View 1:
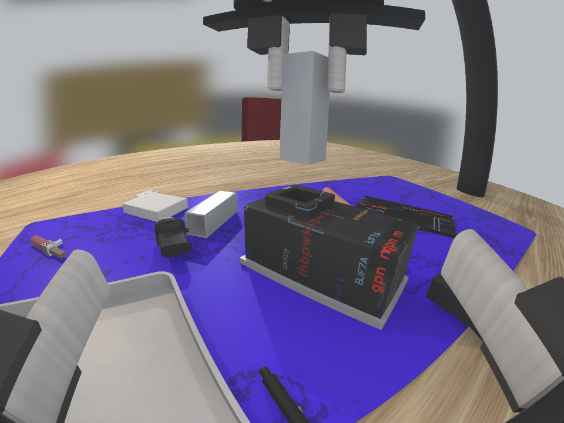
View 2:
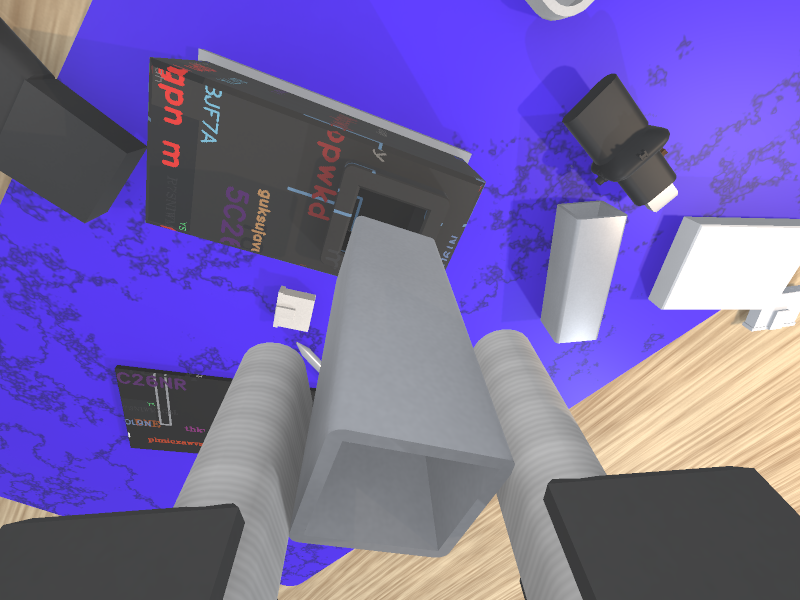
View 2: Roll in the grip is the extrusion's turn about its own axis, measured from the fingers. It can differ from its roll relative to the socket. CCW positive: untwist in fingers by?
+21°

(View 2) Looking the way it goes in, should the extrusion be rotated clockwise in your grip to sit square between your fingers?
No
